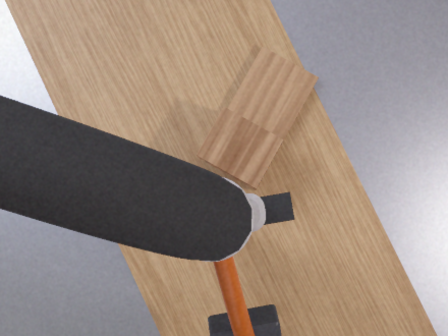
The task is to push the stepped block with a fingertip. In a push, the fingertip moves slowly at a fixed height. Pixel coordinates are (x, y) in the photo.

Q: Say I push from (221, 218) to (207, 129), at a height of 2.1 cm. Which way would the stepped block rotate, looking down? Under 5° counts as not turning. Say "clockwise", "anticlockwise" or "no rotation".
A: clockwise
